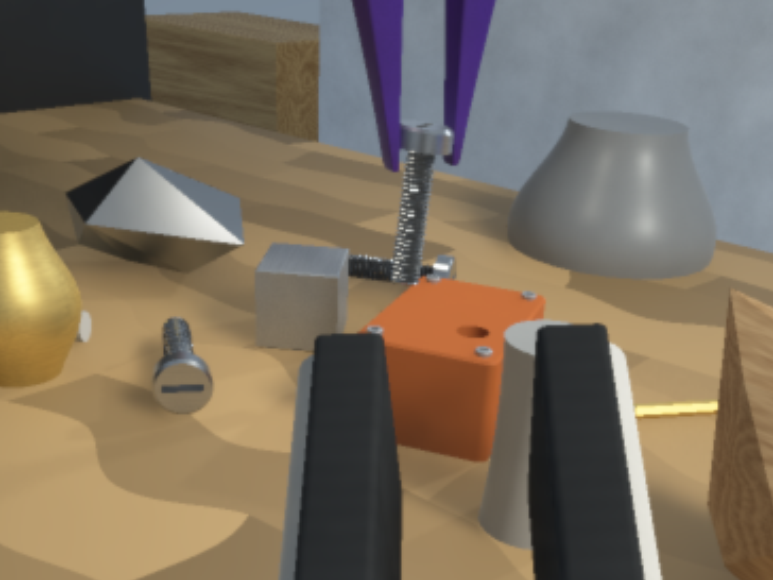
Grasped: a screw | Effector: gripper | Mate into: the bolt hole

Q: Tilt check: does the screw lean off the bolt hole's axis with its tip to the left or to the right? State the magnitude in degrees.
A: 4° left
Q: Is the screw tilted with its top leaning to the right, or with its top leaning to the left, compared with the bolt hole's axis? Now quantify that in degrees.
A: 4° right
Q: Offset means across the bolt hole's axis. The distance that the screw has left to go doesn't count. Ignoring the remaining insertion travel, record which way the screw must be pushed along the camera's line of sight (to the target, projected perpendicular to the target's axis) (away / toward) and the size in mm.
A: Toward, 35.8 mm
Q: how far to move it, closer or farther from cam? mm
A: closer, 35.8 mm
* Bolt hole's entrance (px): (472, 331)
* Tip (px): (404, 281)
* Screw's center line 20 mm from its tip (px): (412, 221)
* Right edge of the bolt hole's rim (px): (489, 333)
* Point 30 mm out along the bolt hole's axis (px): (482, 234)
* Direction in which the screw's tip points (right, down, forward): [-0.14, 0.86, 0.49]
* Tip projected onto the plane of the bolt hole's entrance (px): (404, 287)
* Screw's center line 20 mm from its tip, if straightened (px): (407, 221)
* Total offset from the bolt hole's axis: 42.7 mm
